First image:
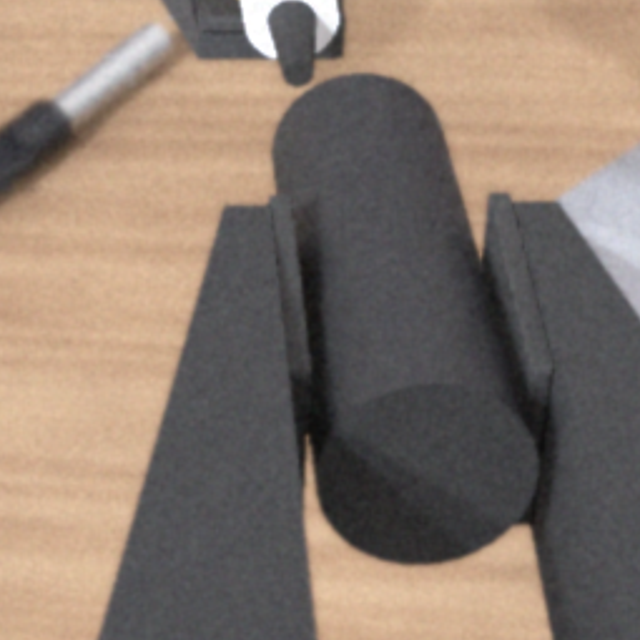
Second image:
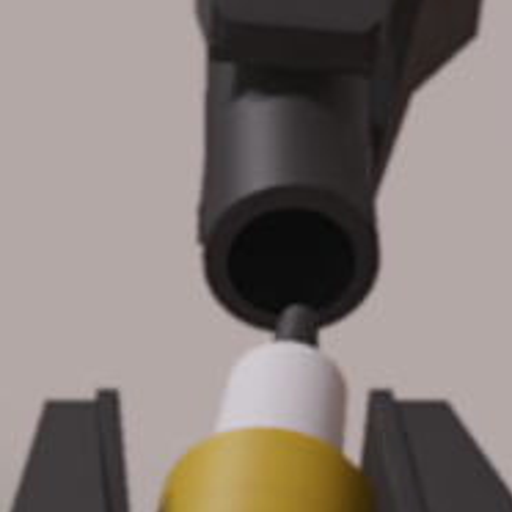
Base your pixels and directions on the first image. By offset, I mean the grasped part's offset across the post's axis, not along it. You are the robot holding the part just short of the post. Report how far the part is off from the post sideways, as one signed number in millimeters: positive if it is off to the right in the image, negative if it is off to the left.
+4.1 mm
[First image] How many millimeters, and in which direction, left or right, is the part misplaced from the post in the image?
4.1 mm, right
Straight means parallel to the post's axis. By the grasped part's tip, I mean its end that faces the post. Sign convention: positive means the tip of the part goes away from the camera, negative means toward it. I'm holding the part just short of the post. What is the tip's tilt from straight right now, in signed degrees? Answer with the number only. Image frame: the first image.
6
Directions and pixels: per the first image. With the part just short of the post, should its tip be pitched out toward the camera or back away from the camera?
Out toward the camera
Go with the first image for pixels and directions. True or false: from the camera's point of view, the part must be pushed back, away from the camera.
True
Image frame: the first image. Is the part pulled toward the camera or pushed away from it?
pulled
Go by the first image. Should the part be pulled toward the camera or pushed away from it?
pushed
